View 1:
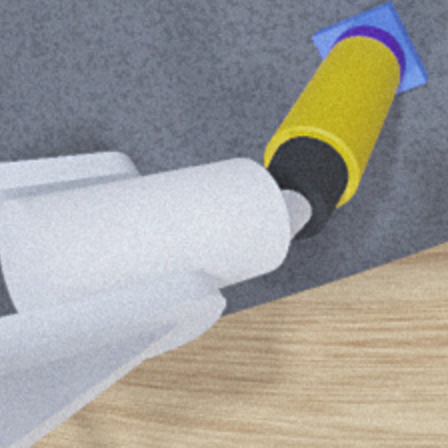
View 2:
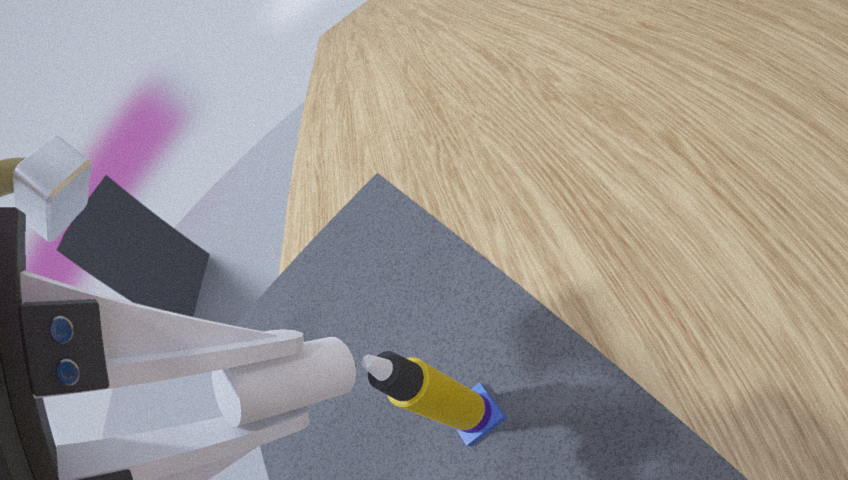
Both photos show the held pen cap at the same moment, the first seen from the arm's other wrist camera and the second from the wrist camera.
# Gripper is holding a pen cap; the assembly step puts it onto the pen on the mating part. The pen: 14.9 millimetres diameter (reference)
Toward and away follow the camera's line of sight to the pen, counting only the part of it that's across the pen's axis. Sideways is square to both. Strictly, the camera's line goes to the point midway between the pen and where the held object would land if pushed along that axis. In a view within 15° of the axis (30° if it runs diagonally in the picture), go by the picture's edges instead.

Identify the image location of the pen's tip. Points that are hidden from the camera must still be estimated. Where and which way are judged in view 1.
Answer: [275, 236]
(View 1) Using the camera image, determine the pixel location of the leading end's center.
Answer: [251, 215]
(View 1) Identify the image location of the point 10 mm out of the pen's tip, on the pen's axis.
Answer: [255, 273]
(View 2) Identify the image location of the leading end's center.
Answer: [336, 365]
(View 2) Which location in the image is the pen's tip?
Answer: [366, 361]
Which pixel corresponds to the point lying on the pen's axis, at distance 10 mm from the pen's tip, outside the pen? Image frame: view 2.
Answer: [345, 349]
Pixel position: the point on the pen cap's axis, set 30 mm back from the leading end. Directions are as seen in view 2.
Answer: [250, 386]
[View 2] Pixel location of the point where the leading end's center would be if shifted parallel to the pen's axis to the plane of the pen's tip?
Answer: [348, 371]
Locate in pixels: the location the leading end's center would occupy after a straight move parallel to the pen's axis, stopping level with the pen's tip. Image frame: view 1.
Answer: [262, 196]
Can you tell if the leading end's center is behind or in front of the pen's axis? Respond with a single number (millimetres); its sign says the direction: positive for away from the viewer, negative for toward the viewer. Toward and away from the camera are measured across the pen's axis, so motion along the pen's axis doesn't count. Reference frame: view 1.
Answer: -6.0
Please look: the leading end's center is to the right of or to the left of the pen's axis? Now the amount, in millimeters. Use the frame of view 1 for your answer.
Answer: Left, 4.9 mm
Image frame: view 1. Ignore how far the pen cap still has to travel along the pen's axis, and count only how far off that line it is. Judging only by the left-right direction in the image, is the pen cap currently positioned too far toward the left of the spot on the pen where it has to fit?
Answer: Yes
